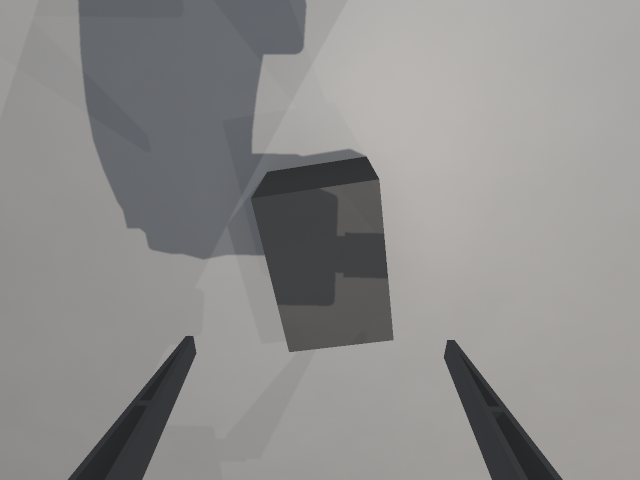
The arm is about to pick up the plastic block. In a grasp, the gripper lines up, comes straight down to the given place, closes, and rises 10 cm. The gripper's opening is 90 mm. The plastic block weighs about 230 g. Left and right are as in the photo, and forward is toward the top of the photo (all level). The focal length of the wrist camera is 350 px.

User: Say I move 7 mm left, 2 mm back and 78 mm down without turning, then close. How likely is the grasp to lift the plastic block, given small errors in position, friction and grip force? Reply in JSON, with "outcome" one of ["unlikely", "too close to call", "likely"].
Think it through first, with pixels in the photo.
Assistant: Open fingertips: [229, 252] and [389, 254]
Their height above the table: 22 mm
Way in: clear.
The fingers overlap it by 28 mm from their tips.
Width at the pads: 58 mm
Once gripped, the pads press on it about 5° from head-on.
Weight: about 230 g
Center of mass: [328, 253], 3 mm horizontally from the middle of where it's gripped
The pads can hold that.
Answer: {"outcome": "likely"}

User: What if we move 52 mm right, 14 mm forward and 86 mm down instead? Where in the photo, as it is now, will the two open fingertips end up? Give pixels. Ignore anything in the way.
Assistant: [334, 220] and [494, 222]

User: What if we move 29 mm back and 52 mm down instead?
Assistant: [236, 319] and [406, 322]
